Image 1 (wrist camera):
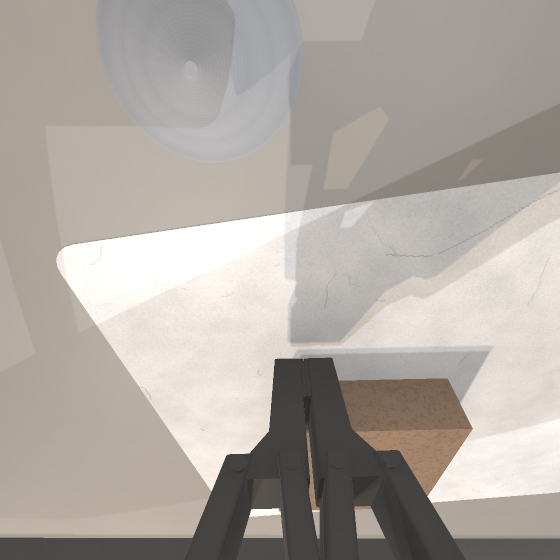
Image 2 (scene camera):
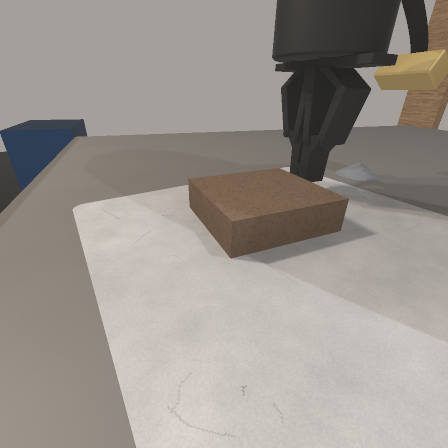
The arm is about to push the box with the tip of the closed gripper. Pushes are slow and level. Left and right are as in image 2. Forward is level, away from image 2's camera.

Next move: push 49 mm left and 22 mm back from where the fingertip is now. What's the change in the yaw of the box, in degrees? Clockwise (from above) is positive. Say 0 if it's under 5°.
-20
